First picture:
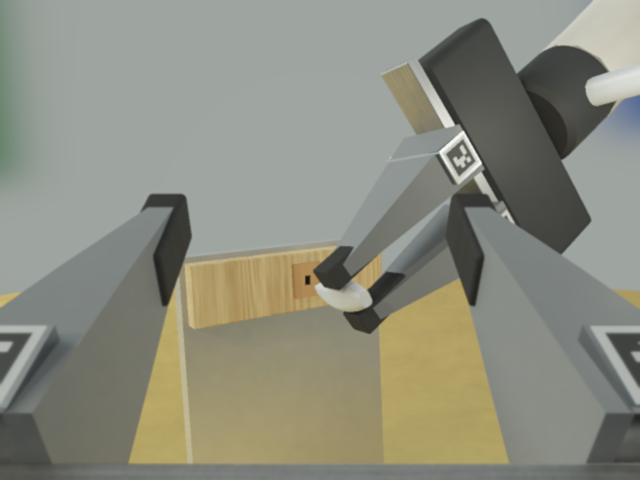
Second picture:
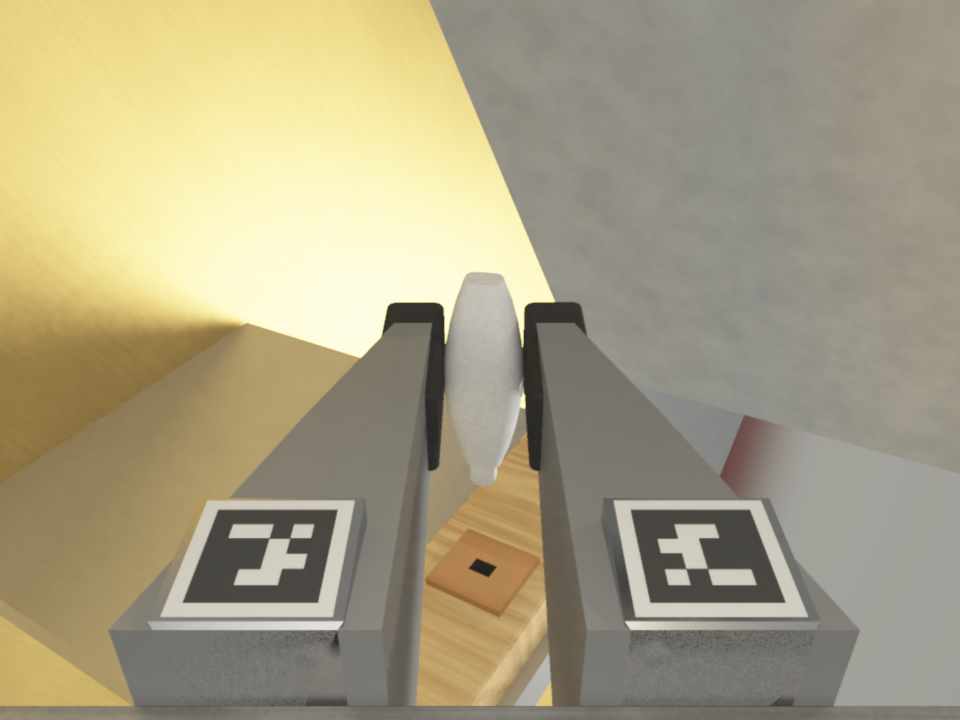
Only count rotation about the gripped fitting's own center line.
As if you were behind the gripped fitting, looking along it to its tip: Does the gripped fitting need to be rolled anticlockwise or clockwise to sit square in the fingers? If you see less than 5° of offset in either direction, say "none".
anticlockwise

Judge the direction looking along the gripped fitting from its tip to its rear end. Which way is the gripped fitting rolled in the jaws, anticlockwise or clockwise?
anticlockwise
